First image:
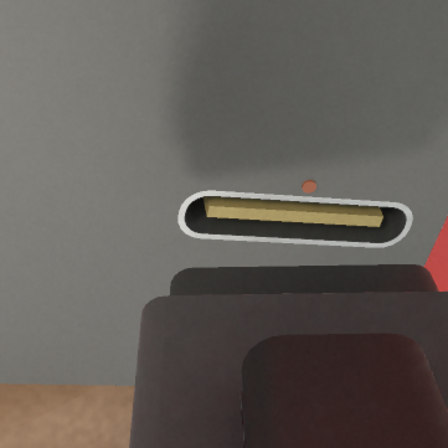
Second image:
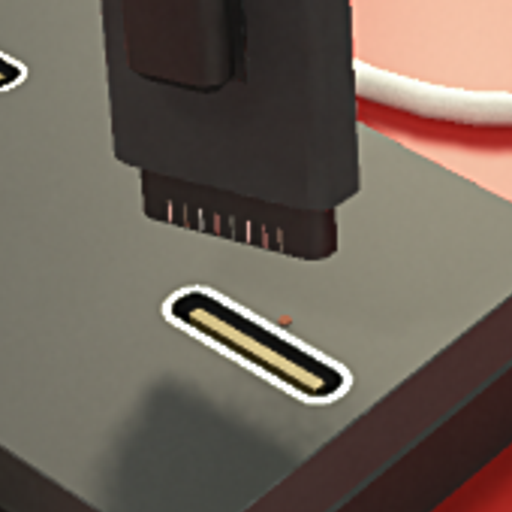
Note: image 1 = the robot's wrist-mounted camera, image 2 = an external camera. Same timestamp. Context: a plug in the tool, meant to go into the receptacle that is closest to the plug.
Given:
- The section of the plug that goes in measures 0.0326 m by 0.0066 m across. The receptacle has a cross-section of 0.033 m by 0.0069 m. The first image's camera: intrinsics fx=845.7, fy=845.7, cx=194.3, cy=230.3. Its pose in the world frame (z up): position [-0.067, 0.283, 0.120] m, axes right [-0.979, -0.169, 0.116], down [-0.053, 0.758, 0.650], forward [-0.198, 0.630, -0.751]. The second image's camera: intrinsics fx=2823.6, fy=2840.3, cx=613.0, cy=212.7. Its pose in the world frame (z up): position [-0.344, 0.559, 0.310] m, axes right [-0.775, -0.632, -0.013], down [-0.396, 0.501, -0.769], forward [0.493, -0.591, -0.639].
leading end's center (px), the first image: (301, 287)
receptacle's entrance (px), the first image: (297, 220)
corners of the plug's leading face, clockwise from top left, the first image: (170, 266), (434, 262), (428, 307), (171, 311)
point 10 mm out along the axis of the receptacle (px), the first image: (313, 267)
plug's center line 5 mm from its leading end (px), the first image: (305, 310)
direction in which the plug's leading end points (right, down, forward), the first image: [0.00, -0.48, 0.88]
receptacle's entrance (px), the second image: (255, 343)
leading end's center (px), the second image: (239, 231)
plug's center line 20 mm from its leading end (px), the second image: (230, 103)
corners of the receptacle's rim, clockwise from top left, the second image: (161, 310), (194, 286), (352, 378), (319, 404)
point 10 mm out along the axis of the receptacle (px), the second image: (249, 292)
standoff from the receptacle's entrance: 17 mm
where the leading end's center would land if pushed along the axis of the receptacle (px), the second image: (250, 320)
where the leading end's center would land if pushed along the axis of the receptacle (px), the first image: (275, 200)
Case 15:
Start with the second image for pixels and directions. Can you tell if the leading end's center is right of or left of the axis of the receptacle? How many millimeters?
0 mm
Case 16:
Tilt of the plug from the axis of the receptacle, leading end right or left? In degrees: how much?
left, 3.0°
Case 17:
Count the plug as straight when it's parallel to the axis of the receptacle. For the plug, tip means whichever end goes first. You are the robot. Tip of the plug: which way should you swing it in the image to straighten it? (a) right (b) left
a
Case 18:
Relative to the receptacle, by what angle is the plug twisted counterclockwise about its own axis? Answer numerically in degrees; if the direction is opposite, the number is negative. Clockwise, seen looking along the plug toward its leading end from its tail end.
+10.0
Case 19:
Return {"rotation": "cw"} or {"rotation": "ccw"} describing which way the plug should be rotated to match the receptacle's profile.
{"rotation": "cw"}
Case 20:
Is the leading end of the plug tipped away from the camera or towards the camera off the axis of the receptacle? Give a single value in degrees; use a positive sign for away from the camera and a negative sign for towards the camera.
-13.6
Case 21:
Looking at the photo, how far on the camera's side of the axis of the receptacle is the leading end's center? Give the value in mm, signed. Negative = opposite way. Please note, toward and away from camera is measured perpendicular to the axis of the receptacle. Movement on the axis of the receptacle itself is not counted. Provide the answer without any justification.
-5
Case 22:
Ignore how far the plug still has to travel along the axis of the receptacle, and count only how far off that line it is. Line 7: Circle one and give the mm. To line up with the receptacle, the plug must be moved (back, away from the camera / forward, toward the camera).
Forward, toward the camera, 5 mm
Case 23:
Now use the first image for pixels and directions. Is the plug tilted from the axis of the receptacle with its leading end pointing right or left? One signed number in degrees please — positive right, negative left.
+2.4
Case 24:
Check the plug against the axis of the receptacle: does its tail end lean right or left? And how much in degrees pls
left, 2.4°
